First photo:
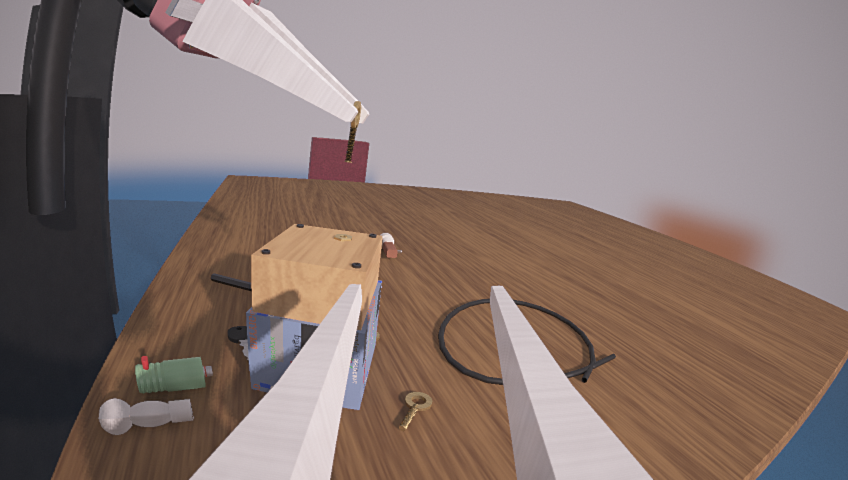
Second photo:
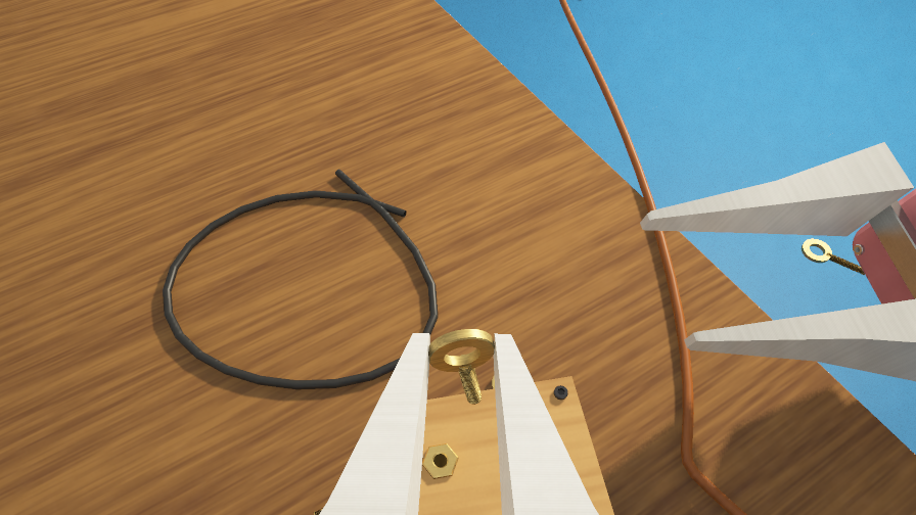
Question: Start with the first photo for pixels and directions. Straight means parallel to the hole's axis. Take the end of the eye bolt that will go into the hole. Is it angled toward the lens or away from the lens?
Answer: Toward the lens
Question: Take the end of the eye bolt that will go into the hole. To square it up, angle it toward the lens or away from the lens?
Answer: Away from the lens
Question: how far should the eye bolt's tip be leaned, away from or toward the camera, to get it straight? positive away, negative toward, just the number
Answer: +7.1°
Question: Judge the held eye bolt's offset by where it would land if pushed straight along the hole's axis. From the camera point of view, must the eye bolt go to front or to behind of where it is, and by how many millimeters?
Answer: To behind, 10.0 mm
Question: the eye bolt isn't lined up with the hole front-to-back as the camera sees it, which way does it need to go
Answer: back, away from the camera
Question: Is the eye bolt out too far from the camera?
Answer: No
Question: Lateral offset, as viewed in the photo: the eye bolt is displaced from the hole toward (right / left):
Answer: Left
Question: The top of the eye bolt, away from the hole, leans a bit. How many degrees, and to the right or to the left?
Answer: 2.9° to the right
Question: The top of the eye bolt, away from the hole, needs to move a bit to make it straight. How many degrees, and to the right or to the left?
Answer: 2.9° to the left
